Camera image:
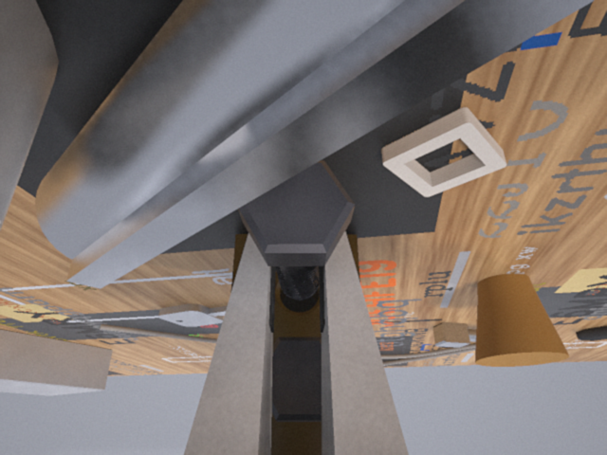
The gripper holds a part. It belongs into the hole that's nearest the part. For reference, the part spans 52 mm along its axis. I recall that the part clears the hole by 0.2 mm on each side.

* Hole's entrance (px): (299, 291)
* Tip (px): (299, 280)
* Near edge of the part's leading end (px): (299, 300)
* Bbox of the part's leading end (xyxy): [280, 262, 318, 299]
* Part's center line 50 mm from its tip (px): (295, 207)
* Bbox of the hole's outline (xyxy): [279, 273, 319, 311]
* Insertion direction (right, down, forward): [-0.01, 0.45, 0.89]
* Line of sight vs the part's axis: 16°
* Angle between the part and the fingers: 86°
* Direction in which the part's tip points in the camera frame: [0.00, 0.39, 0.92]
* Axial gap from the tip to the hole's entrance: 8 mm
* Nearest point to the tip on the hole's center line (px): (299, 283)
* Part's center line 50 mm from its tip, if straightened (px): (301, 190)
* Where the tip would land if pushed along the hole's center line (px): (299, 289)
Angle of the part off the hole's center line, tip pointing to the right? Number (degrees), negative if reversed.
1
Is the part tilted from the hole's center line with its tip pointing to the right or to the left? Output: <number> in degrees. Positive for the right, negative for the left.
1
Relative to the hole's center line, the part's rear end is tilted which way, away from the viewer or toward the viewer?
Toward
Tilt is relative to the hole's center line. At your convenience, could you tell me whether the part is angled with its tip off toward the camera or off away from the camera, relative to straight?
Away
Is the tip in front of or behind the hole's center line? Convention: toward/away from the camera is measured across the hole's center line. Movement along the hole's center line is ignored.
Behind
